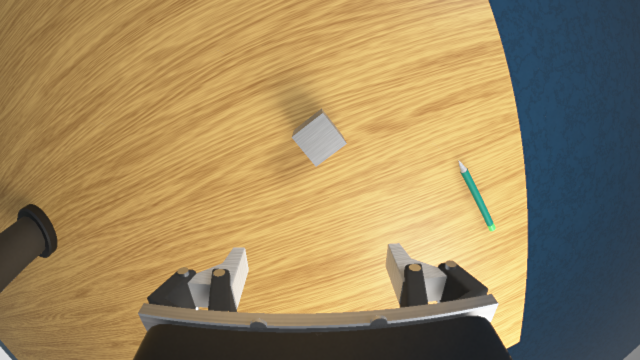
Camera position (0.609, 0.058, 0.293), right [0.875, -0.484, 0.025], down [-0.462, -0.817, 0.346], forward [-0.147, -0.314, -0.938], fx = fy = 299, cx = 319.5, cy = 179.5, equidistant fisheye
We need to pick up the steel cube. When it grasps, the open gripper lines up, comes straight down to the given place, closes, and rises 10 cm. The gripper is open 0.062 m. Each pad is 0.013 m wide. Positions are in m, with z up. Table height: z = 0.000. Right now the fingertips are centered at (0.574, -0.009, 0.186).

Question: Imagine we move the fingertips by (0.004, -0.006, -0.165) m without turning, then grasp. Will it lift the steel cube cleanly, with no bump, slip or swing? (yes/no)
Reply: no

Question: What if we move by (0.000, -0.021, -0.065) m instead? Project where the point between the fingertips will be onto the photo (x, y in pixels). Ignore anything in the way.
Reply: (330, 224)

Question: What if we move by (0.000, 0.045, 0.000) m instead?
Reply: (259, 174)

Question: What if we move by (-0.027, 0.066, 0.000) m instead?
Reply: (177, 162)

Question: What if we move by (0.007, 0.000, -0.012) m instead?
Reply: (329, 238)

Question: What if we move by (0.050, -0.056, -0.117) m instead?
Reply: (397, 199)

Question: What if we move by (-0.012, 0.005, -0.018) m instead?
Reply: (291, 240)

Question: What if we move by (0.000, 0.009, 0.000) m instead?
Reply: (306, 243)

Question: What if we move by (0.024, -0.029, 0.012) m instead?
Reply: (397, 296)
